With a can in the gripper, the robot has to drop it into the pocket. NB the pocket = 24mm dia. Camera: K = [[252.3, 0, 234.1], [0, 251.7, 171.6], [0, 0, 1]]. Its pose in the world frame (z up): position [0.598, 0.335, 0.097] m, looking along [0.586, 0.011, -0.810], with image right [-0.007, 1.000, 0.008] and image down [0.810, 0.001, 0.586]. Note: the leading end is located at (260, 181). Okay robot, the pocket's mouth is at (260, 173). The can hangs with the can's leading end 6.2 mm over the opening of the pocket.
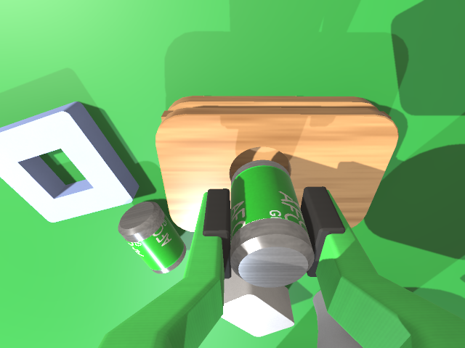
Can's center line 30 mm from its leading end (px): (270, 250)
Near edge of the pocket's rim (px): (256, 147)
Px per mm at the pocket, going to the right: 2.6
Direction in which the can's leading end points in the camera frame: [-0.01, -0.59, 0.81]
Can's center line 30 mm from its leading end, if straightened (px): (270, 250)
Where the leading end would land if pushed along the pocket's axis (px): (258, 171)
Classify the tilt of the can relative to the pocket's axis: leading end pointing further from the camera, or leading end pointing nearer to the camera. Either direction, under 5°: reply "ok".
ok
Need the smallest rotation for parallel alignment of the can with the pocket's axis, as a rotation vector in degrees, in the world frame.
[0, 0, 0]
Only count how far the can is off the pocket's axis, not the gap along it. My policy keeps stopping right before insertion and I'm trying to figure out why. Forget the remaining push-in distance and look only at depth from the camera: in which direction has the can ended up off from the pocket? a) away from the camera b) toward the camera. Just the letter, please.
b
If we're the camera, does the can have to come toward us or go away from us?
away from us
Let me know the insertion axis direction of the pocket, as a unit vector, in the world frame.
[0.00, 0.00, -1.00]
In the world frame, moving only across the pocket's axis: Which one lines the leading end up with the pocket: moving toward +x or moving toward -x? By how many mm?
+x, 1.0 mm
